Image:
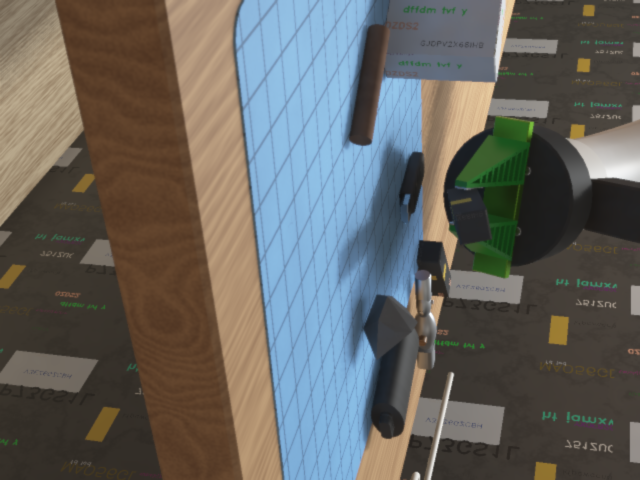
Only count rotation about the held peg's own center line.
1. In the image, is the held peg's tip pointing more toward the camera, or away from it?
Toward

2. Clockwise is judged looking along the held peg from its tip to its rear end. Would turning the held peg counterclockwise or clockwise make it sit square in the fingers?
Clockwise

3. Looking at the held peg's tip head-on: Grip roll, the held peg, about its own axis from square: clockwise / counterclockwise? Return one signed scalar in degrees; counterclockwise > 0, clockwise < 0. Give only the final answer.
19

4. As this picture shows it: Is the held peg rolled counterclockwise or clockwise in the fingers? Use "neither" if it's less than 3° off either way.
Counterclockwise

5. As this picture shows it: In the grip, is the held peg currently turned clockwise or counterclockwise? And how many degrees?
Counterclockwise, 19°
